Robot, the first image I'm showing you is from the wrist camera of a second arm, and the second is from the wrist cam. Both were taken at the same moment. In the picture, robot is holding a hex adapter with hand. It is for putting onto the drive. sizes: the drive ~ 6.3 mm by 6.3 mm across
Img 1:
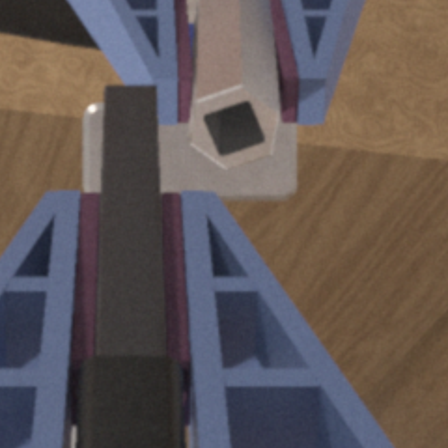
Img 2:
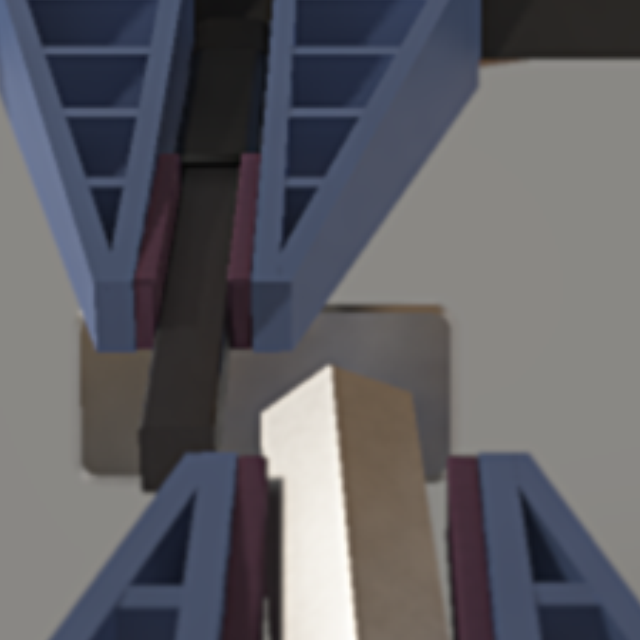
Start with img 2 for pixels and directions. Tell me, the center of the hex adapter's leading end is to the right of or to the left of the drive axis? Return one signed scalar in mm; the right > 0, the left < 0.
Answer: 13

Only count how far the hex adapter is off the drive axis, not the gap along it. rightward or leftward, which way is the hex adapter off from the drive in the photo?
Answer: rightward

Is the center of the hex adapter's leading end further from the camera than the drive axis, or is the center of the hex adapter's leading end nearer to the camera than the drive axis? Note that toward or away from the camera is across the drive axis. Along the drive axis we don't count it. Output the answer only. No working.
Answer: nearer

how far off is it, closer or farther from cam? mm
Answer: closer, 12 mm

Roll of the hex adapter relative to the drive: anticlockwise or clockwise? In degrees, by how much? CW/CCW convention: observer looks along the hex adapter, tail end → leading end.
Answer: 23 degrees clockwise

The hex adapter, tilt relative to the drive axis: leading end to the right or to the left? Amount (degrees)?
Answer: 3 degrees left

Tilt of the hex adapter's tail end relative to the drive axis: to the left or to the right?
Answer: right

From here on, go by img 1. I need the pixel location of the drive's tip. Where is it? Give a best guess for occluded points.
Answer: [130, 108]

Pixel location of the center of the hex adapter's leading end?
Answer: [234, 128]

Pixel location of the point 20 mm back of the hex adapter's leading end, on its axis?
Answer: [232, 66]

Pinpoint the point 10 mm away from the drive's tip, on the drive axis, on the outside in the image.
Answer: [130, 73]

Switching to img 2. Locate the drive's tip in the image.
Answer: [177, 460]

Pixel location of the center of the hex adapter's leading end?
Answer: [342, 439]

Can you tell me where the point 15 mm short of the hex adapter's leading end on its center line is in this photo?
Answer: [351, 543]

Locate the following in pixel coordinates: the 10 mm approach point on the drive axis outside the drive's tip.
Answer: [169, 522]

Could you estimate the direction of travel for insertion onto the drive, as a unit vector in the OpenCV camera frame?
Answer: [-0.02, -0.43, 0.90]

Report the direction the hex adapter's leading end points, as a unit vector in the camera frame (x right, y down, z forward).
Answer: [-0.07, -0.43, 0.90]

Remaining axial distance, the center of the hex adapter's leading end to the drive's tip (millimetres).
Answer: 17 mm

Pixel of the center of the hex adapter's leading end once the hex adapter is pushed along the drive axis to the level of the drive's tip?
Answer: [343, 340]

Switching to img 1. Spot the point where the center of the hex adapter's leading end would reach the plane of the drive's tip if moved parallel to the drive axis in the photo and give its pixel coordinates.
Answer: [242, 189]
